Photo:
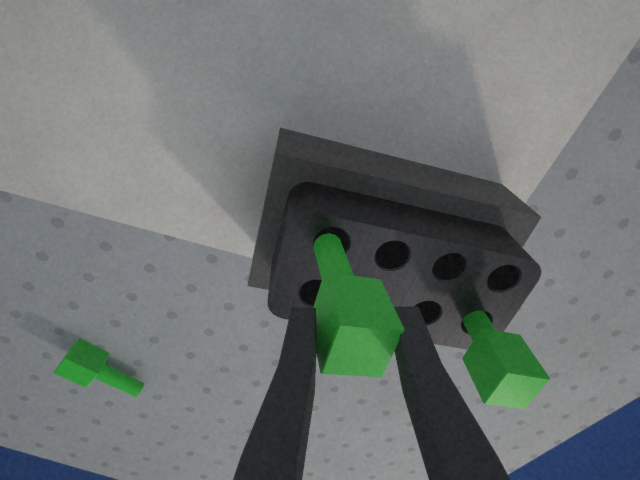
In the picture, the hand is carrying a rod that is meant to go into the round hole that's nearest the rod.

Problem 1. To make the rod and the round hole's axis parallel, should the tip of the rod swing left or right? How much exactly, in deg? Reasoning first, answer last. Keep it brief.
Tip at [327, 245]
50 mm back along its center line: [347, 308]
If it were straight, that would be at [335, 309]
The difference has a component of 12.6 px right
At about 2.42 px/mm, that's 12.6 / 2.42 = 5.2 mm
Its back end leans asin(5.2 / 50) = 6° that way, so its tip points left
So: 6° right
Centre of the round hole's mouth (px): [332, 243]
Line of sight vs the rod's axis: 33°
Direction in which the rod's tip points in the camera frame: [-0.15, -0.50, 0.85]
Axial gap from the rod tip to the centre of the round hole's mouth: 2.0 mm
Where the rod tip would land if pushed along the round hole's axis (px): [327, 243]
